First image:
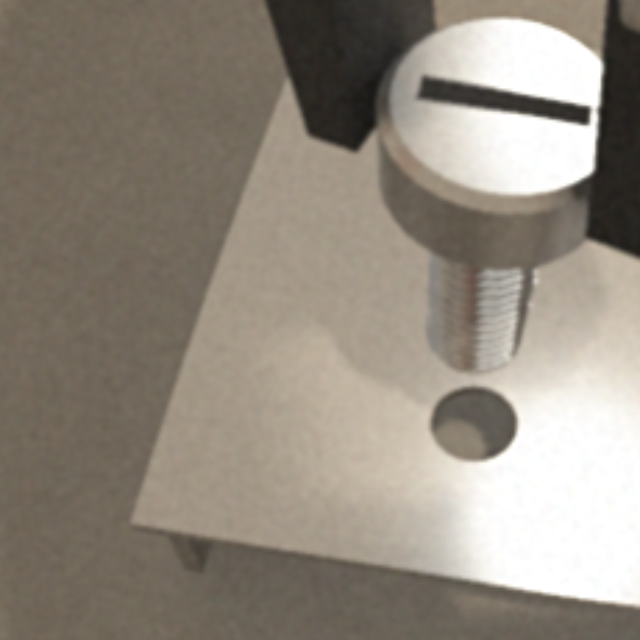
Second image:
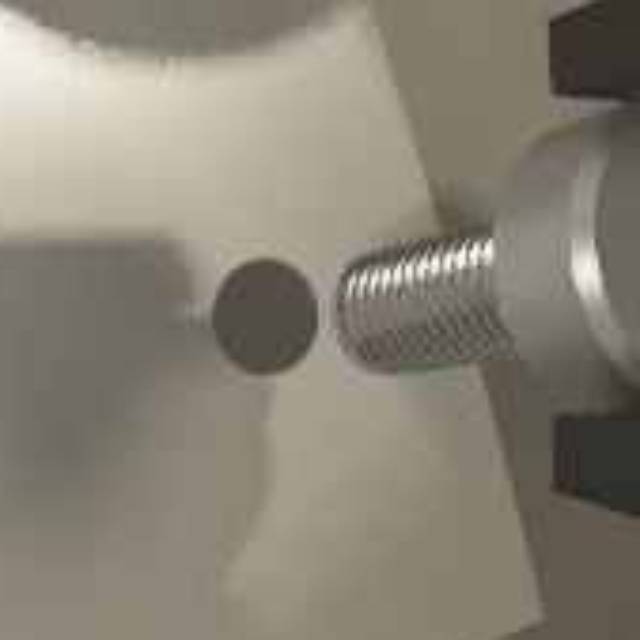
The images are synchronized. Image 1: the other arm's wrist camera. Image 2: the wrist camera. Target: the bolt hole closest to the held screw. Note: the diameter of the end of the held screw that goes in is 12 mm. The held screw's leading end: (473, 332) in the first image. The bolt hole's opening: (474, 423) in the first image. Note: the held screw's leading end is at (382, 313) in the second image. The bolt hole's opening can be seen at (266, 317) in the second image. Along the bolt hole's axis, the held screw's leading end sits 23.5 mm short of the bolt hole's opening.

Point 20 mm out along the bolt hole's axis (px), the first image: (477, 341)
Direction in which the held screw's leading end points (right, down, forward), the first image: [-0.05, 0.36, 0.93]
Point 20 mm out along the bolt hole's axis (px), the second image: (352, 314)
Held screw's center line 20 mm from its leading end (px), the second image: (510, 287)
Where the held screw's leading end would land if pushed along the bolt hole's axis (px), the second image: (277, 316)
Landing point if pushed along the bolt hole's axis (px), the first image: (470, 430)

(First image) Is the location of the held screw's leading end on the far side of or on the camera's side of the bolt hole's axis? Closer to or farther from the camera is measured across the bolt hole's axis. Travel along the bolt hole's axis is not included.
Camera's side

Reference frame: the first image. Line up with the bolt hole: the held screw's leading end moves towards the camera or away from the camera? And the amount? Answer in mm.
1.2 mm away

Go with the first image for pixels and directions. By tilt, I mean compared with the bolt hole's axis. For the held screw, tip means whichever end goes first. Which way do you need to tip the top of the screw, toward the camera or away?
away

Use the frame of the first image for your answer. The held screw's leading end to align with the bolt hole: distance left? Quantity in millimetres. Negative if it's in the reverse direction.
-0.5

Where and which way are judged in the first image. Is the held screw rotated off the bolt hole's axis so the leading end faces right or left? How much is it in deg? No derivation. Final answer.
3° left
